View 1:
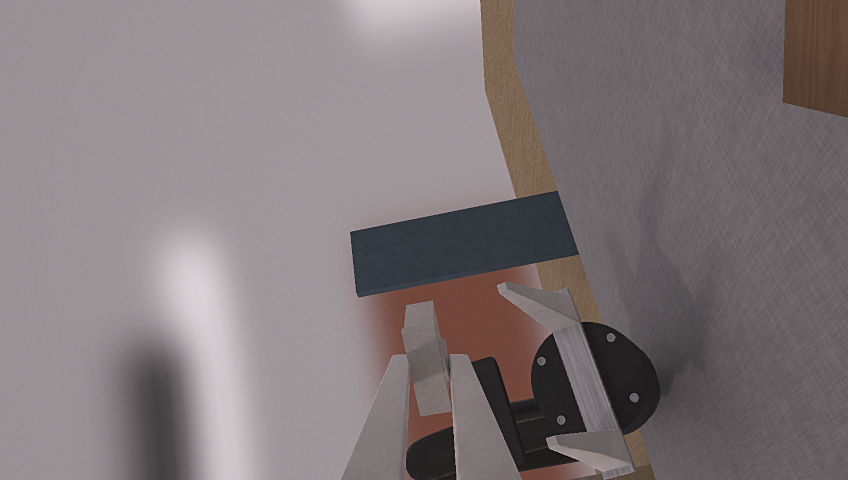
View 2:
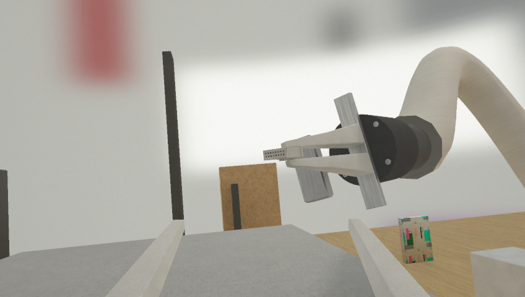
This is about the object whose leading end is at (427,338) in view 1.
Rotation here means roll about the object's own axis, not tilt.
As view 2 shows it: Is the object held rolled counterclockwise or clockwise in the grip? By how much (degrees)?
clockwise, 11°

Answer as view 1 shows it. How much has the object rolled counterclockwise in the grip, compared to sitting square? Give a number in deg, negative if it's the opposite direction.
11

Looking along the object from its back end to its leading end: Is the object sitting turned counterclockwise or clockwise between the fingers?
counterclockwise

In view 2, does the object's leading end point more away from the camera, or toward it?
toward

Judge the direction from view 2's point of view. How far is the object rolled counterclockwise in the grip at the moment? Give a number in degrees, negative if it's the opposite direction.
-11
